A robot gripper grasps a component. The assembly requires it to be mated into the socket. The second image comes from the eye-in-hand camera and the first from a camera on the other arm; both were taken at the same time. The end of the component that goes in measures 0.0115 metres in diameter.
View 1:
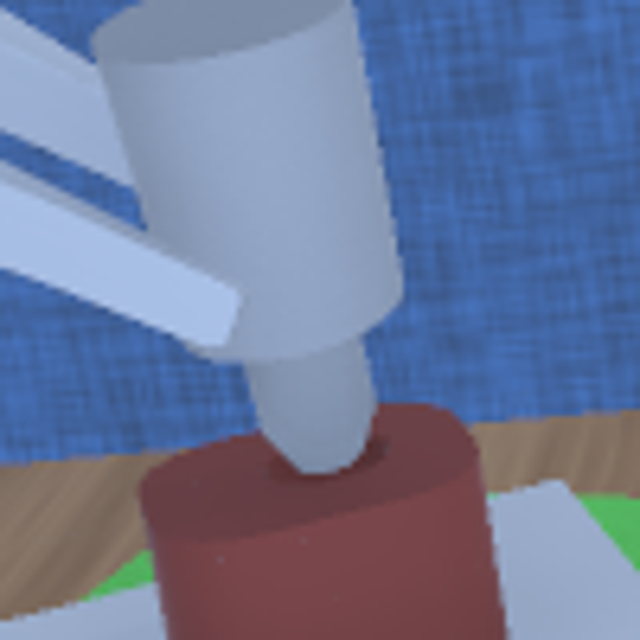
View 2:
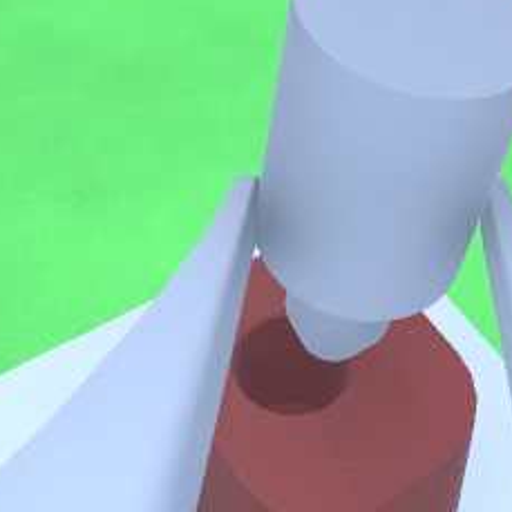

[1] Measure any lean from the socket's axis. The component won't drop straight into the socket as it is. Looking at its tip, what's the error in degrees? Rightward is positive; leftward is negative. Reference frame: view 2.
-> -6.8°

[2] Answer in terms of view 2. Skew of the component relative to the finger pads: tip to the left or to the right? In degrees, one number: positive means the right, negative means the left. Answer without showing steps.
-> -10.6

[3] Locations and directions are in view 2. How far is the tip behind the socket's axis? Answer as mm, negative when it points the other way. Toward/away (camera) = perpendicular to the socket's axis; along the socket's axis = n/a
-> 2.4

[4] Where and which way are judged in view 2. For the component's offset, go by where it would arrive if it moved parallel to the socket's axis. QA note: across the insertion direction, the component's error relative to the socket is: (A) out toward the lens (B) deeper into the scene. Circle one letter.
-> B

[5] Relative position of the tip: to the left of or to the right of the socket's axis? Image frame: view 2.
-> Right

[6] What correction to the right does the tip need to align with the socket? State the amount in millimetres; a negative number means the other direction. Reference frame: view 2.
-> -3.7
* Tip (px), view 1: (328, 455)
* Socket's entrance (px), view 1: (326, 456)
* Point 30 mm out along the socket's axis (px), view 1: (276, 174)
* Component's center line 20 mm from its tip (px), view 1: (284, 275)
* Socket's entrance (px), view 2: (293, 361)
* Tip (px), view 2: (330, 334)
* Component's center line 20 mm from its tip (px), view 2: (366, 208)
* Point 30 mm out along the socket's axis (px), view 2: (308, 164)
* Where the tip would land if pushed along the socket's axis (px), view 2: (329, 344)
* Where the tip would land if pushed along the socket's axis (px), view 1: (331, 472)

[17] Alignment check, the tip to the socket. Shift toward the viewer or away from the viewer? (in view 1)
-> Away
